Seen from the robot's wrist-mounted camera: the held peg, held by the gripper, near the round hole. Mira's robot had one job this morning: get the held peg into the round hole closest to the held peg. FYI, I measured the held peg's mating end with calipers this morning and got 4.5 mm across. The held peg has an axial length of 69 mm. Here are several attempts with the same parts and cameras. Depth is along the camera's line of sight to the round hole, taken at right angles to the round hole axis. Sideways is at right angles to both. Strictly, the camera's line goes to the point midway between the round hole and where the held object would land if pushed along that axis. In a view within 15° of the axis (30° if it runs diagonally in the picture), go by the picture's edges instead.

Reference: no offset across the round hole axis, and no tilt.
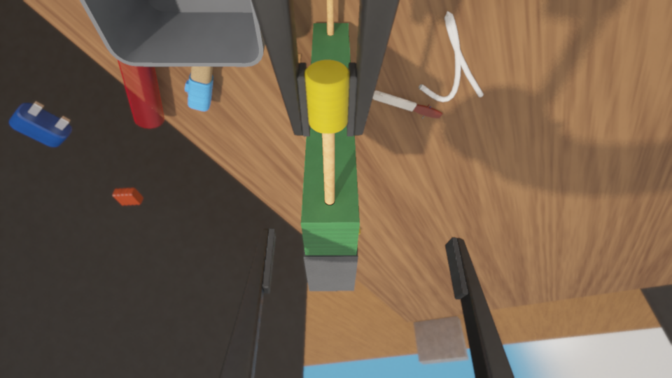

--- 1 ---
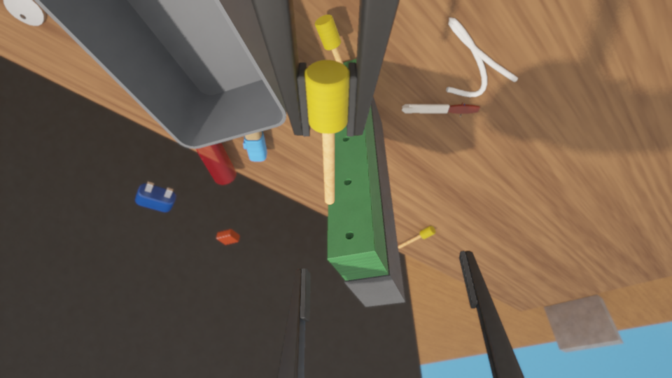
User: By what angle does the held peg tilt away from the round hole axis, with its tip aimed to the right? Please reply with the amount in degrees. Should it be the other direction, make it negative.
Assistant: -17
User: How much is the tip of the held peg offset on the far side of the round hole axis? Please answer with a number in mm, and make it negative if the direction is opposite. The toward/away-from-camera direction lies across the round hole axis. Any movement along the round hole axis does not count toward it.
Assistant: -2
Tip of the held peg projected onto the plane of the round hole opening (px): [352, 236]

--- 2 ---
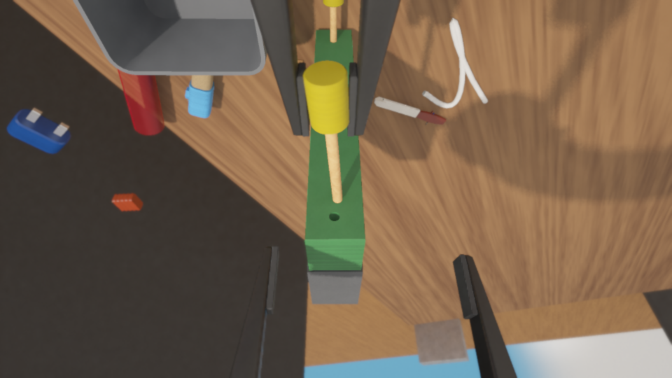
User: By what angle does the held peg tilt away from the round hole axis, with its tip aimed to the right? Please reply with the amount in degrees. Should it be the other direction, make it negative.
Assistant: 4
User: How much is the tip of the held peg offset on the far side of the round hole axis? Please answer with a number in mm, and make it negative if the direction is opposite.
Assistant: 9
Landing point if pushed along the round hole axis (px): [337, 200]

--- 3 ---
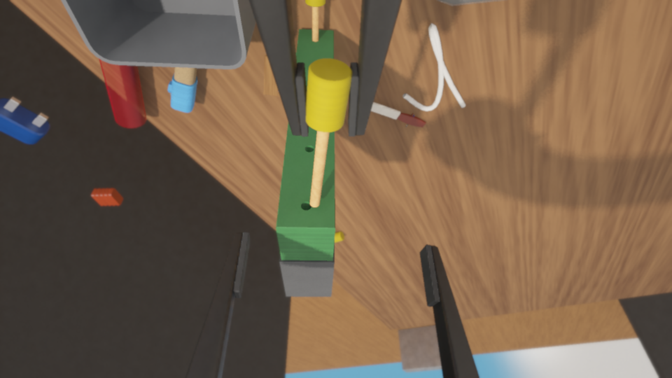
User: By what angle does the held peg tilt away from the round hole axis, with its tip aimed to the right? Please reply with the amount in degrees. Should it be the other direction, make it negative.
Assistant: -4
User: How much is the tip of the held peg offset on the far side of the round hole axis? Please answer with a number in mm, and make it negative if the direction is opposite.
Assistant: 0
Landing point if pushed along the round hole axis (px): [314, 206]

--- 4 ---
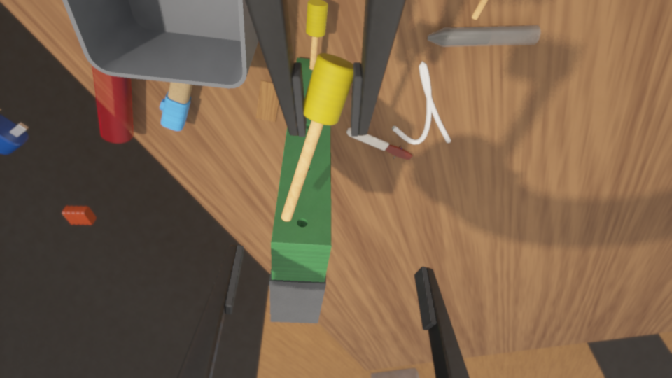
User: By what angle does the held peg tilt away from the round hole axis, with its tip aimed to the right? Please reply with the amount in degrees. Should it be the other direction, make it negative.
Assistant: -12
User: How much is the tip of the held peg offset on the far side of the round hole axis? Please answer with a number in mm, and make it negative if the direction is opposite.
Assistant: -5
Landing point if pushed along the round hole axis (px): [285, 230]

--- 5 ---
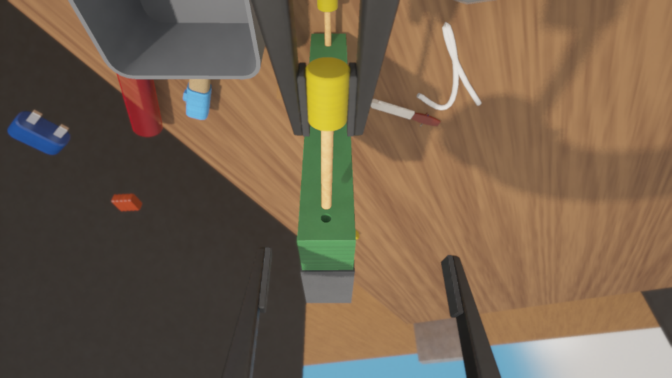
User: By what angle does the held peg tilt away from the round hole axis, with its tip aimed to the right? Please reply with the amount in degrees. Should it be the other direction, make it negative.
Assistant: -2
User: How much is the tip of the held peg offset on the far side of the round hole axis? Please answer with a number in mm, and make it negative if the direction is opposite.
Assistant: 3
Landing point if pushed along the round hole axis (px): [326, 212]
